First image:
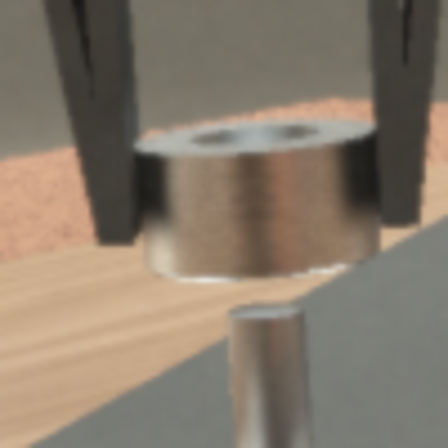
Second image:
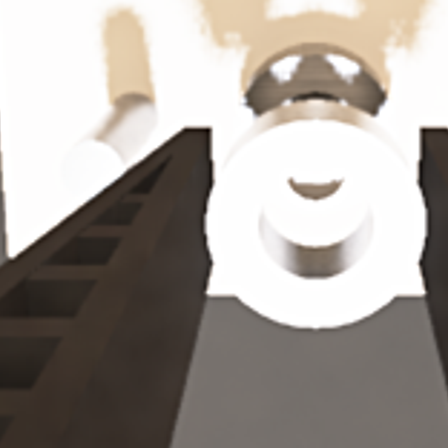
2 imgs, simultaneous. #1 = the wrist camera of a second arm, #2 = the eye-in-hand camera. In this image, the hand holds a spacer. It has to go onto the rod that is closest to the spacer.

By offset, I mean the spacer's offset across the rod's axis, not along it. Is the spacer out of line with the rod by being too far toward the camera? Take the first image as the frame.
No

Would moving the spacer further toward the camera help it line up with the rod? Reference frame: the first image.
Yes
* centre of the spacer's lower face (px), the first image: (262, 257)
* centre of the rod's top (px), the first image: (265, 309)
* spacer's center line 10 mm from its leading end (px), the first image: (254, 145)
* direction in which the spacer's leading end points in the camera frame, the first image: [0.08, 0.95, 0.30]
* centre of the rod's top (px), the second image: (315, 172)
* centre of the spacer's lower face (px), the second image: (315, 194)
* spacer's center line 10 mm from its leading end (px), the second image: (316, 223)
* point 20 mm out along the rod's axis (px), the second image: (315, 229)
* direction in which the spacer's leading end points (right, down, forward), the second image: [0.00, -0.24, 0.97]
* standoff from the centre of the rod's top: 5 mm
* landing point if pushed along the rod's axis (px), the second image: (315, 183)
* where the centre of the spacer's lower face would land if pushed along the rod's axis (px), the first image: (265, 306)
